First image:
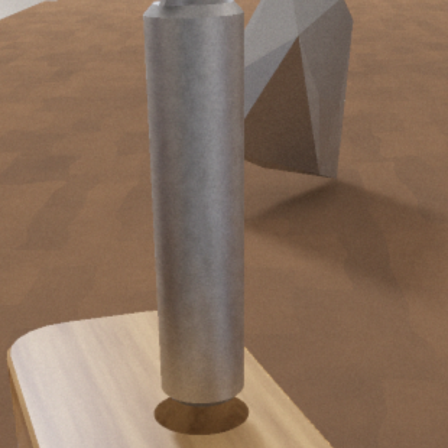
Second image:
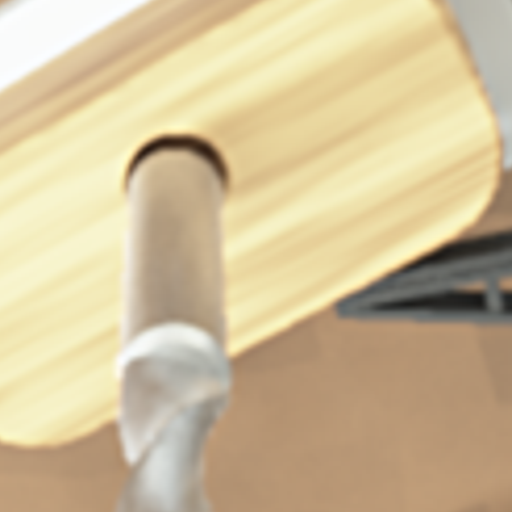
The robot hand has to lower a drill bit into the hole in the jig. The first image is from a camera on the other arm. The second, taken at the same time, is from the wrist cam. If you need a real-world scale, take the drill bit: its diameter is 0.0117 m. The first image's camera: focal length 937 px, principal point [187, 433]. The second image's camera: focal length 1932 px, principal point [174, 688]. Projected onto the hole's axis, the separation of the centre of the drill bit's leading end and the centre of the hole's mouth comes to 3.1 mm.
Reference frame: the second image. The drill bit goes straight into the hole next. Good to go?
Yes. It's lined up and straight, so push it straight in.
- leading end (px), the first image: [202, 391]
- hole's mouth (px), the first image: [201, 412]
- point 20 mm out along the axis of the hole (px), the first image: [198, 278]
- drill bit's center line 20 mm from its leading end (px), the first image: [199, 255]
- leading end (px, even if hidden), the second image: [174, 192]
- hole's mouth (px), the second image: [177, 184]
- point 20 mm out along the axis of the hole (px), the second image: [177, 250]
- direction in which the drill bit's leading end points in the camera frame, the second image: [0.00, -0.59, 0.80]
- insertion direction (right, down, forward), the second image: [0.00, -0.59, 0.81]
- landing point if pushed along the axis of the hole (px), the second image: [174, 182]
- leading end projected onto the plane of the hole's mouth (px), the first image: [203, 411]
